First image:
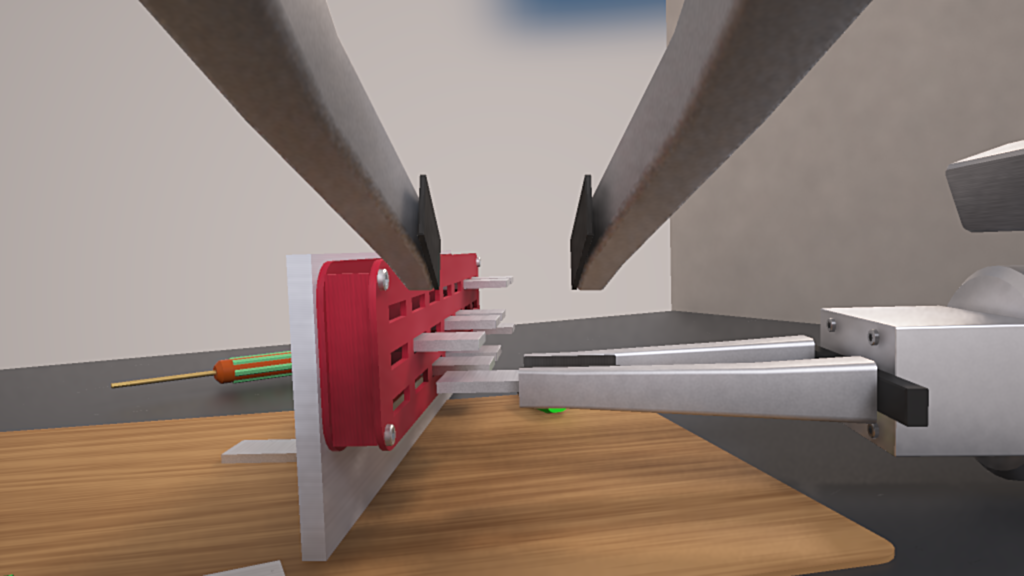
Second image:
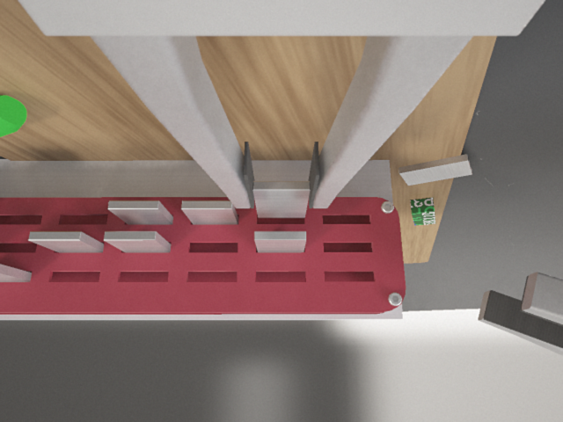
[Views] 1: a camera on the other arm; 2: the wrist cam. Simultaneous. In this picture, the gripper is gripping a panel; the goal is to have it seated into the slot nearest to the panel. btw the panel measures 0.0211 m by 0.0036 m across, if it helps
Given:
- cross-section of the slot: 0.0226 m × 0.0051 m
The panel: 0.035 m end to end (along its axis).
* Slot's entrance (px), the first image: [421, 380]
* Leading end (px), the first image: [441, 381]
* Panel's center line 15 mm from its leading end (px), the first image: [485, 381]
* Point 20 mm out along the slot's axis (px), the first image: [479, 379]
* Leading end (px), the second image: [281, 213]
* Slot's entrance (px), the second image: [280, 219]
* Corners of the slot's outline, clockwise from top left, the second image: [256, 214], [304, 213], [304, 224], [256, 224]
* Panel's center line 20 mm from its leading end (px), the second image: [281, 199]
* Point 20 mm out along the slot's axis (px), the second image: [280, 205]
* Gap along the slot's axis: 6.9 mm
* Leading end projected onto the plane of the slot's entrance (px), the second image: [281, 218]
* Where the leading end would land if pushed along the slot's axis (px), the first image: [421, 382]

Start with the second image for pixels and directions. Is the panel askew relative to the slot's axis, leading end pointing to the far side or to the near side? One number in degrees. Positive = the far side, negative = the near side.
0

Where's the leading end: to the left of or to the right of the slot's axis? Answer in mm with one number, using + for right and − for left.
0.4

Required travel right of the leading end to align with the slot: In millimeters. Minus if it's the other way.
-0.4
